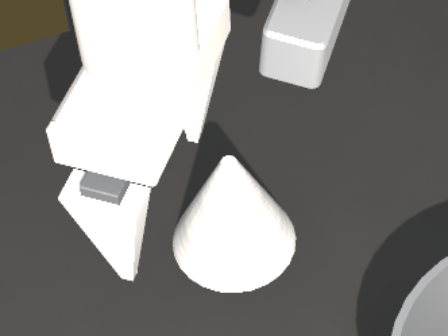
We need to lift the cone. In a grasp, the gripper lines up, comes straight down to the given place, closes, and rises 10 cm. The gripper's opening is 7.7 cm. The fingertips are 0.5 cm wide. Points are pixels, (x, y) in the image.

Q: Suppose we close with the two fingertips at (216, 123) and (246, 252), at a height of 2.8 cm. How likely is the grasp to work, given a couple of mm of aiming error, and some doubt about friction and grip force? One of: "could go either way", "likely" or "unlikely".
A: likely
